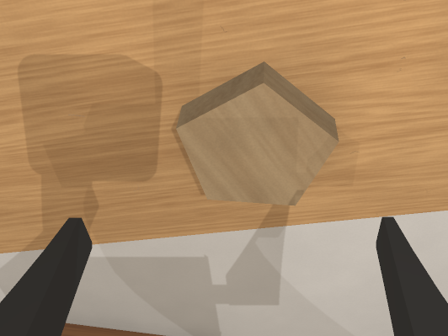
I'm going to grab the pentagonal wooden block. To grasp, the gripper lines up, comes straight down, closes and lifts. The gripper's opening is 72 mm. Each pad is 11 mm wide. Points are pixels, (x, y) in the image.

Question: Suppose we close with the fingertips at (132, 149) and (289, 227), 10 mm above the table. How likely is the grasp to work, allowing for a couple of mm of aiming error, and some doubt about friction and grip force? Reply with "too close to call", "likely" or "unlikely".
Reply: unlikely
